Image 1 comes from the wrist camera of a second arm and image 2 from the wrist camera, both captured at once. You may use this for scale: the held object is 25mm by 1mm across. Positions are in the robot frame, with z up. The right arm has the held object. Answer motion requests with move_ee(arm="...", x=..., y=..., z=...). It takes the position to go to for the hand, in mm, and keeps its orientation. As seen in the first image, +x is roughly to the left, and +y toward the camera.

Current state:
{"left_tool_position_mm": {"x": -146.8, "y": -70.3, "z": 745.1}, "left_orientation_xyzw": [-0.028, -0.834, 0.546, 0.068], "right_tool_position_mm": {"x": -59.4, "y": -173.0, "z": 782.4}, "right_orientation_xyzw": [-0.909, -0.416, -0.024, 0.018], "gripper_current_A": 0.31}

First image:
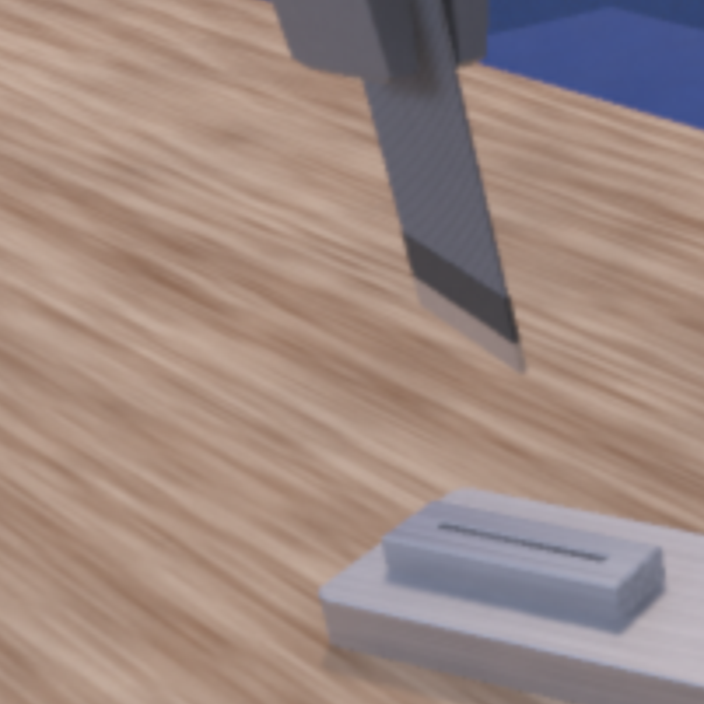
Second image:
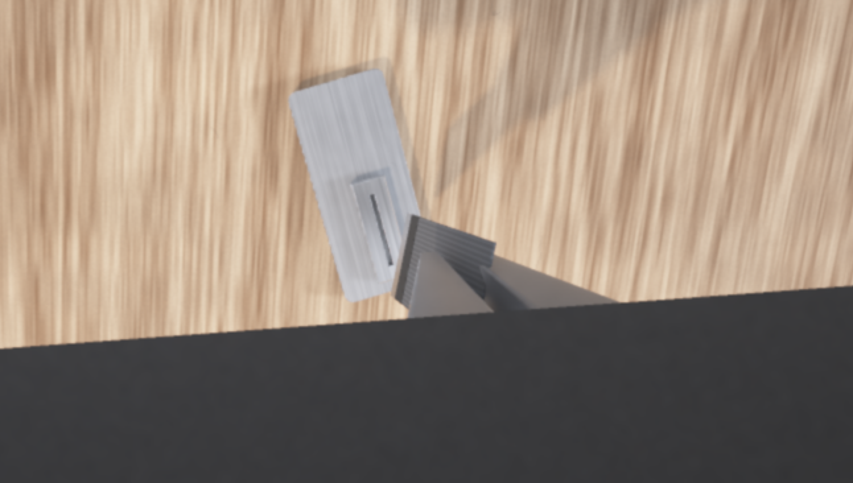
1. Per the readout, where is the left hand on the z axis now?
745.1 mm

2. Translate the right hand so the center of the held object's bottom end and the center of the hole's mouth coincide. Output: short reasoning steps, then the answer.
Now at {"x": -59.4, "y": -173.0, "z": 782.4}
Move by {"x": -2.1, "y": 1.2, "z": -28.0}
x: -59.4 - 2.1 = -61.5
y: -173.0 + 1.2 = -171.8
z: 782.4 - 28.0 = 754.4
So: move_ee(arm="right", x=-61.5, y=-171.8, z=754.4)
